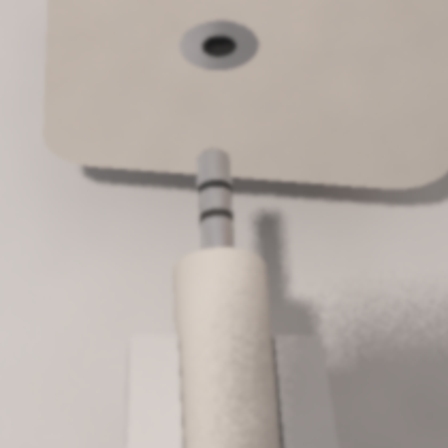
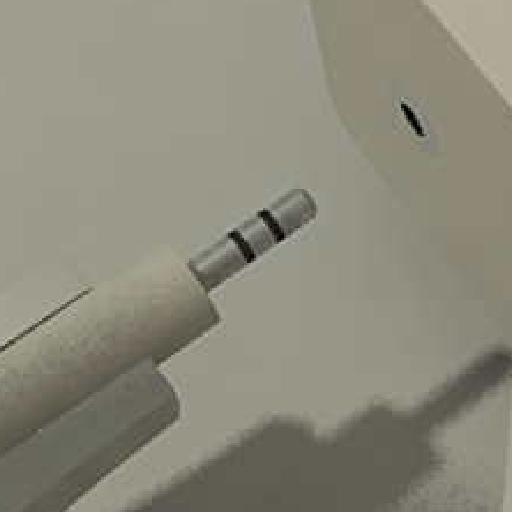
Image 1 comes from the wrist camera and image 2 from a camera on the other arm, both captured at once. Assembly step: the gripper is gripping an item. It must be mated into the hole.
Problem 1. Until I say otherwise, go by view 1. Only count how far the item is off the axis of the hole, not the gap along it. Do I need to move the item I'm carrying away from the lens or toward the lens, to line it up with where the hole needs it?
I need to move it toward the lens.
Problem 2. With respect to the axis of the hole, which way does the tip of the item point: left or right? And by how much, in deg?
Left, 3°
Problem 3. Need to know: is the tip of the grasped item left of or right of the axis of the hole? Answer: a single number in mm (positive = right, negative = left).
-0.5
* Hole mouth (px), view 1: (218, 45)
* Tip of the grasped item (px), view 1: (212, 154)
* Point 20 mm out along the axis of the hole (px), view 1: (216, 201)
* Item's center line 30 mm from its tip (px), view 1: (227, 418)
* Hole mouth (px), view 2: (413, 119)
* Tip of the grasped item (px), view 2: (309, 199)
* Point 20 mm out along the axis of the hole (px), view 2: (238, 227)
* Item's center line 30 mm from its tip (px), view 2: (49, 380)
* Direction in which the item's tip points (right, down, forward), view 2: [0.77, -0.57, 0.27]
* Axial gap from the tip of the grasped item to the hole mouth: 12.3 mm
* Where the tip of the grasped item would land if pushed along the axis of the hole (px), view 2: (414, 134)
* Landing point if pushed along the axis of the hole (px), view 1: (214, 62)
